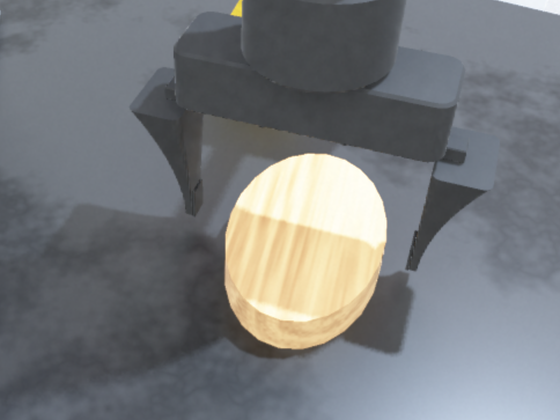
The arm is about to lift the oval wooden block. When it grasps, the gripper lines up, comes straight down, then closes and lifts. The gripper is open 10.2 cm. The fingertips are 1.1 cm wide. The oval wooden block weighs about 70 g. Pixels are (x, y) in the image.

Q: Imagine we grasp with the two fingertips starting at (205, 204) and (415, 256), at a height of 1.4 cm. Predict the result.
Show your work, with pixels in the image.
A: Way in: clear.
The fingers overlap it by 0.5 cm from their tips.
Width at the pads: 7.1 cm
Once gripped, the pads press on it head-on.
Weight: about 70 g
Center of mass: (305, 242), 0.4 cm horizontally from the middle of where it's gripped
The pads can hold that.
Answer: It's held firmly, and lifts cleanly.
